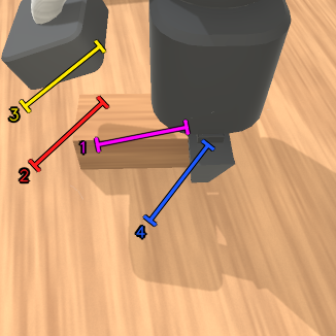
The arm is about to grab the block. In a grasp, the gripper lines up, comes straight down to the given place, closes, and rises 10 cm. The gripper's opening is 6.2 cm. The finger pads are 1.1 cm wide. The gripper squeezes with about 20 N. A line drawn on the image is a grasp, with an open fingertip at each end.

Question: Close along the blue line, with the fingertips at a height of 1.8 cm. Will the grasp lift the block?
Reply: No.
